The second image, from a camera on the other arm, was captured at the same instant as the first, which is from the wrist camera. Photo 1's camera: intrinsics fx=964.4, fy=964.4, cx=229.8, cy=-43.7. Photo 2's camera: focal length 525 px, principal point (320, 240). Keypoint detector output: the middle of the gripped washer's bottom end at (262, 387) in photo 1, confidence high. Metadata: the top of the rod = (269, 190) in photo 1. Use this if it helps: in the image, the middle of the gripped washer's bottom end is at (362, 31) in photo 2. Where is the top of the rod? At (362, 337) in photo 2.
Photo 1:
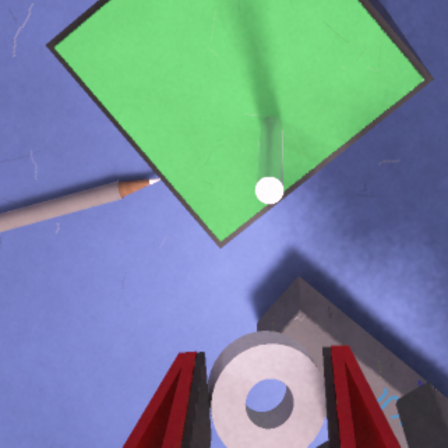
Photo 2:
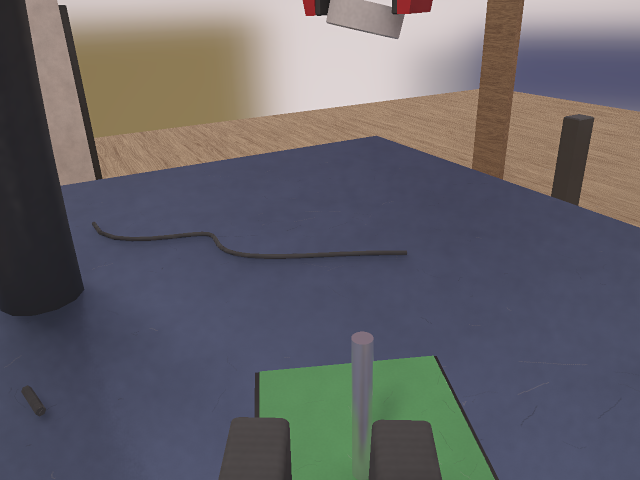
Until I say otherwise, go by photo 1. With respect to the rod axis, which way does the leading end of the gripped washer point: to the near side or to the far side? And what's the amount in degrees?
far side, 9°
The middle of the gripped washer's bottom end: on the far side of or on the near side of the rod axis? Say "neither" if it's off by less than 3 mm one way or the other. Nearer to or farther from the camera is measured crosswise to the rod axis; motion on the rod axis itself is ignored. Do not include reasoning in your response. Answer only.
neither
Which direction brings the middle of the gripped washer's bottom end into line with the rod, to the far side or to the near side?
near side
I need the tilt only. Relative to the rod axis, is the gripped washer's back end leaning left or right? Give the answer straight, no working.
right
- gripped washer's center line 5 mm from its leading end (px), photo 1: (268, 401)
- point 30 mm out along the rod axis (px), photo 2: (362, 239)
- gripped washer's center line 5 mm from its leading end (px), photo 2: (367, 6)
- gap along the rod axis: 79.6 mm
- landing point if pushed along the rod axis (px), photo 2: (361, 339)
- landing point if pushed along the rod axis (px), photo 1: (269, 193)
